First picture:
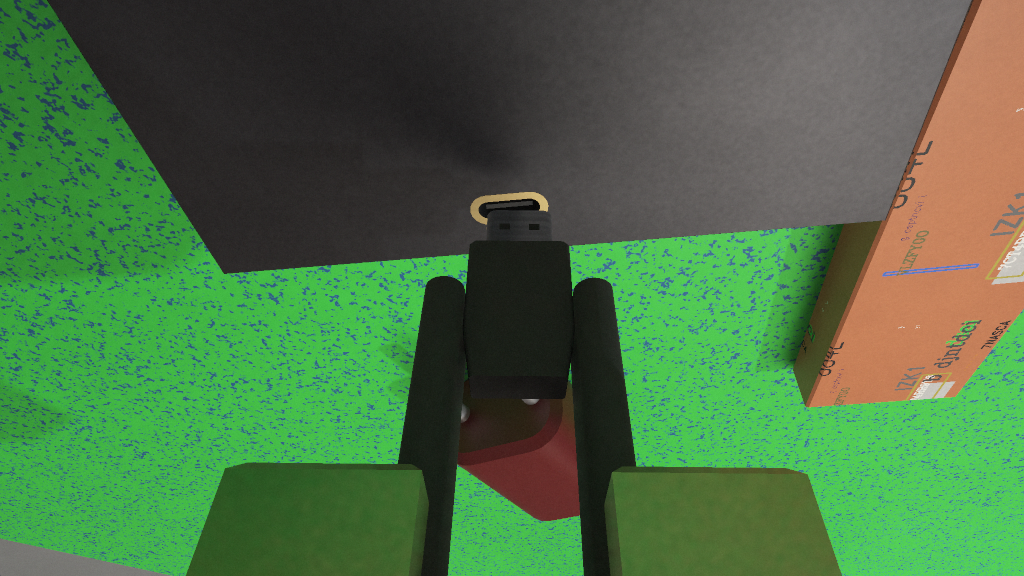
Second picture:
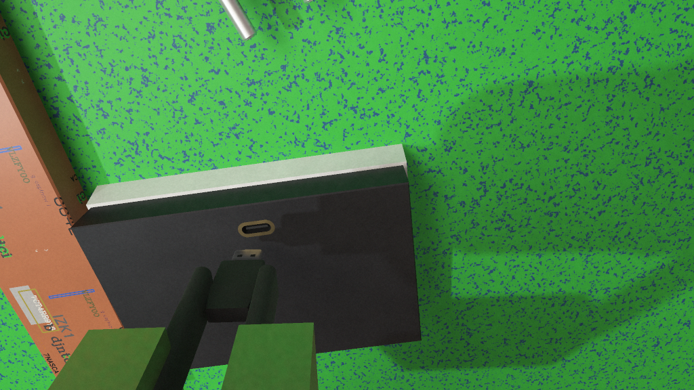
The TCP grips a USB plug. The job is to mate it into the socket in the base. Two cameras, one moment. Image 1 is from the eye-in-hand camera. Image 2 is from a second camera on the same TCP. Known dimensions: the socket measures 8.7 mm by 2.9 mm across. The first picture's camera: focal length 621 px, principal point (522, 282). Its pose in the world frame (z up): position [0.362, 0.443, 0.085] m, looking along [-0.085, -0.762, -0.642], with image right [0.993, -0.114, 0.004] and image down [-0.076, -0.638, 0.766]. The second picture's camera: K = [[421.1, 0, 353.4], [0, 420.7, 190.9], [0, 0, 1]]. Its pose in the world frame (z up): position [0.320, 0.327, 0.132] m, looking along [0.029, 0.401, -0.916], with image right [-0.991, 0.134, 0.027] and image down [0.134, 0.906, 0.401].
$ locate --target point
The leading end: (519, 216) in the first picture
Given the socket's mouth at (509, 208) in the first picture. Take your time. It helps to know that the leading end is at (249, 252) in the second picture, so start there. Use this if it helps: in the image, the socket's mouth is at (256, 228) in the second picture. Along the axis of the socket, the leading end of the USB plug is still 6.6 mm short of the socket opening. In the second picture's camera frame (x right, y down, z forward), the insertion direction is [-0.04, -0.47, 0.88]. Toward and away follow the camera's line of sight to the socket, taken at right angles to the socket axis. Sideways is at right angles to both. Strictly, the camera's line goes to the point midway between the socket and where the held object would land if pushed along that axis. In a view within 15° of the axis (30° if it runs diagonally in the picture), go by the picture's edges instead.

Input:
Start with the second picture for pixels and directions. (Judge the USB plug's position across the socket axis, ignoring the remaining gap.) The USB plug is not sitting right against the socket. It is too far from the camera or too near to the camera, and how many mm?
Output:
Too far from the camera, by 4.3 mm.
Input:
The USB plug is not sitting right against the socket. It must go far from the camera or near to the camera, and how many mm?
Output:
Near to the camera, by 4.3 mm.
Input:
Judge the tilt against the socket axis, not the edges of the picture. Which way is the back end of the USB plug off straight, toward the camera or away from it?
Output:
Toward the camera, by 2°.
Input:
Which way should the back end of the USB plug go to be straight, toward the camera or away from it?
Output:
Away from the camera, by 2°.
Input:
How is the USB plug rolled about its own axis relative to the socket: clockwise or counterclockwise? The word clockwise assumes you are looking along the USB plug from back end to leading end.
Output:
Clockwise
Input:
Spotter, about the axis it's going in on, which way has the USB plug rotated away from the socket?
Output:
Clockwise
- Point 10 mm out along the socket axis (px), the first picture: (507, 257)
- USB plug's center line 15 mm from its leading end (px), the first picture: (518, 305)
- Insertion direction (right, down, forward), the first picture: [0.01, -0.72, 0.70]
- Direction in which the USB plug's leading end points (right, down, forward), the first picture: [0.00, -0.74, 0.67]
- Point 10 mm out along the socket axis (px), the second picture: (250, 248)
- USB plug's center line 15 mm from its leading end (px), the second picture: (237, 285)
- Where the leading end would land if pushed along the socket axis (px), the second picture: (253, 239)
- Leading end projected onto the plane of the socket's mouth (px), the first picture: (519, 185)
